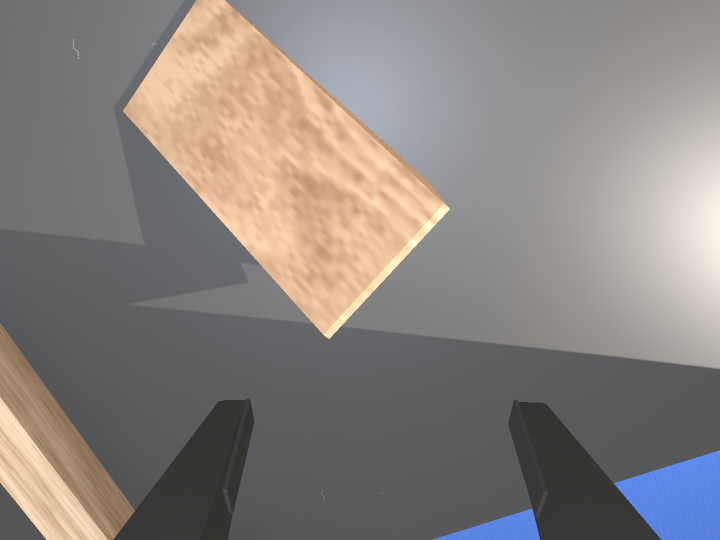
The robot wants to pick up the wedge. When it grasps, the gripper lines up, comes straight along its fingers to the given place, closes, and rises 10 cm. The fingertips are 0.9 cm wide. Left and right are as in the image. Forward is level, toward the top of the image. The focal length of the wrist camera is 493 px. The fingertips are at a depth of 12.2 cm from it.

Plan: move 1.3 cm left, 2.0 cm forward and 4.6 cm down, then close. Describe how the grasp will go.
It slips out as the fingers close.

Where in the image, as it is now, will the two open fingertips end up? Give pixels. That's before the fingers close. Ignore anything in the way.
(237, 274) and (435, 275)

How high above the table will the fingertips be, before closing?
1.9 cm
